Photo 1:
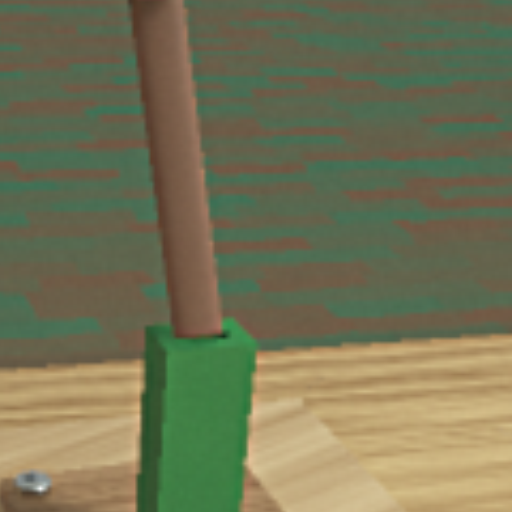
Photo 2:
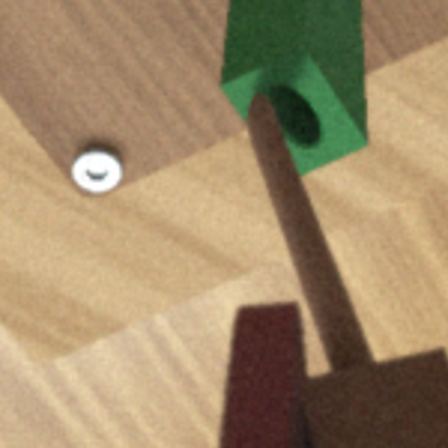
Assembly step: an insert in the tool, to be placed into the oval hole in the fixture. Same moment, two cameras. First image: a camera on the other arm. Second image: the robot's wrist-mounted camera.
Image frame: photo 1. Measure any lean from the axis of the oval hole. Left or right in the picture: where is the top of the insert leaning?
Left

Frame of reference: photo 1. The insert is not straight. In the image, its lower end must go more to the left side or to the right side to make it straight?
left

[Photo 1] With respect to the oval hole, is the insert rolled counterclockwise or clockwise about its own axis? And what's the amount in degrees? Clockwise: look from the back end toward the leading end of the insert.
clockwise, 24°

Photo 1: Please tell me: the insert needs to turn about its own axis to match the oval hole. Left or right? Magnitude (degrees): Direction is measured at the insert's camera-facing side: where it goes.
right, 24°

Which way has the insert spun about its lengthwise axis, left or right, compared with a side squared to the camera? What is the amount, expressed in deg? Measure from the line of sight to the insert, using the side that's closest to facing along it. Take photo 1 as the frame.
Hard to tell from this view: probably between 16° left and 24° right. A closer look or another angle would help.

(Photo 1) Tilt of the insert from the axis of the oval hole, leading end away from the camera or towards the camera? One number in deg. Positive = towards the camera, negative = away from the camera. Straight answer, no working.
12

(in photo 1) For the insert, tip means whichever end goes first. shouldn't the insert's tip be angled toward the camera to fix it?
no

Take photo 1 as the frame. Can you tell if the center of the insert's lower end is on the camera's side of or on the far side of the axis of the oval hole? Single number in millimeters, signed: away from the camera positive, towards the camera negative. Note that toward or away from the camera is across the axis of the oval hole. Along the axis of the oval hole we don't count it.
-3.5

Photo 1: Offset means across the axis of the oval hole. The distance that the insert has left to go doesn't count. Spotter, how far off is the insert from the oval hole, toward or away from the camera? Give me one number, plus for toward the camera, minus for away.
+3.5 mm
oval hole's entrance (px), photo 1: [201, 334]
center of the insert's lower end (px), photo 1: [198, 335]
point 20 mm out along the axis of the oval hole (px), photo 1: [211, 204]
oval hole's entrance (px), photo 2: [295, 116]
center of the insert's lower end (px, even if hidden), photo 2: [261, 124]
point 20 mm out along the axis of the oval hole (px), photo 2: [292, 241]
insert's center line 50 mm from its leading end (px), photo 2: [360, 385]
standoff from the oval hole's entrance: 1.3 mm
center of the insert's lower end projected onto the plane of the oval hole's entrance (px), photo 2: [261, 117]
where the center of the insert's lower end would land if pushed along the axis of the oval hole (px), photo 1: [197, 344]

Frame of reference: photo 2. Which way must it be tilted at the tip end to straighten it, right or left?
right

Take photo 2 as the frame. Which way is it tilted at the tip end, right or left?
left
